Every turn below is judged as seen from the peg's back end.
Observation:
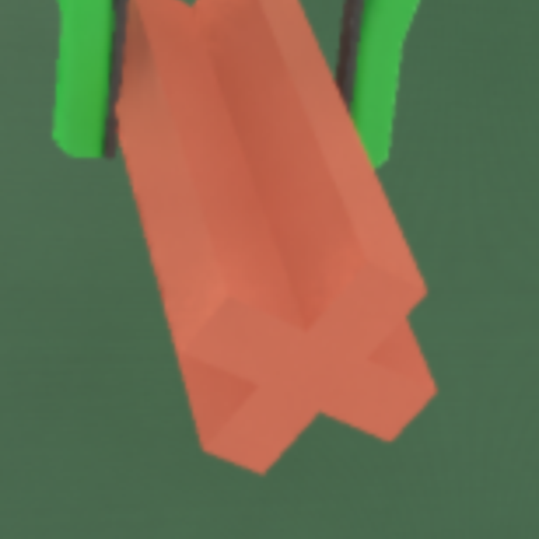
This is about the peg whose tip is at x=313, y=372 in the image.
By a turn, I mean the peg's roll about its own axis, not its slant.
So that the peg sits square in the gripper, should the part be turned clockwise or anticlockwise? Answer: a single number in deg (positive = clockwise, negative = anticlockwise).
25.6
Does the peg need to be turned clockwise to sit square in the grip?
Yes
